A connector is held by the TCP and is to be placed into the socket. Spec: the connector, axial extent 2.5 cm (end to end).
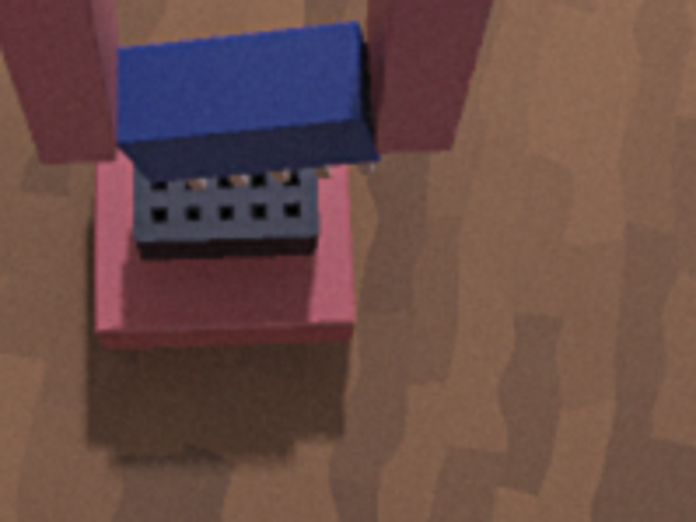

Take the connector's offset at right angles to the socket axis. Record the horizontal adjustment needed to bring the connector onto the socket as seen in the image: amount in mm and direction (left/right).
7.7 mm left
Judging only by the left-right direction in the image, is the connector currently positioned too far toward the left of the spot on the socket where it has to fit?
No
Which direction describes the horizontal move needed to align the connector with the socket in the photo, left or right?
Left
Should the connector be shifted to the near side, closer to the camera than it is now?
No
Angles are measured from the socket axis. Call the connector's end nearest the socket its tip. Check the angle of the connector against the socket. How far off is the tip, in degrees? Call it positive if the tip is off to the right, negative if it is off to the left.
+12°
